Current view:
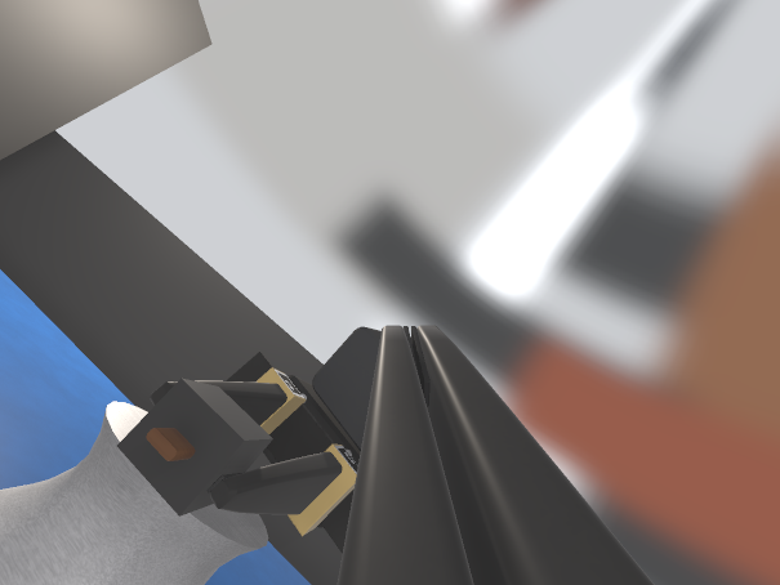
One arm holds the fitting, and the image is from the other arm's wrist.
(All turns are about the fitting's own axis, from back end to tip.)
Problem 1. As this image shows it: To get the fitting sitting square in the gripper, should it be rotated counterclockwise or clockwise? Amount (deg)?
clockwise, 8°

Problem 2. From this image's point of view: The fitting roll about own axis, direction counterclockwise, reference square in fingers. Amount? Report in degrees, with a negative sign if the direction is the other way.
+8

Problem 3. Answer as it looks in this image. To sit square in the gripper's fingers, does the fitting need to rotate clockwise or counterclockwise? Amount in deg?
clockwise, 8°

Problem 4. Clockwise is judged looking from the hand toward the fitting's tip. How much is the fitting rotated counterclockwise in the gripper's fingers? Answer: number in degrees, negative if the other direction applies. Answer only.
-8
